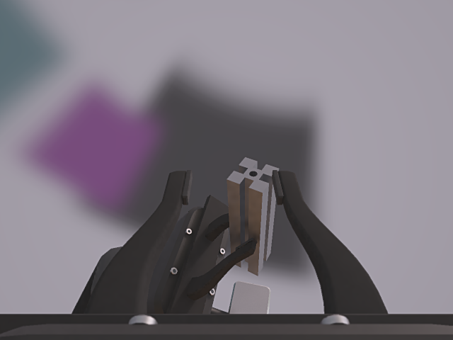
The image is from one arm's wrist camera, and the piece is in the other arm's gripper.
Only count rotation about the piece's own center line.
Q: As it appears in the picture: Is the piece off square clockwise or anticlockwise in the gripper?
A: Clockwise
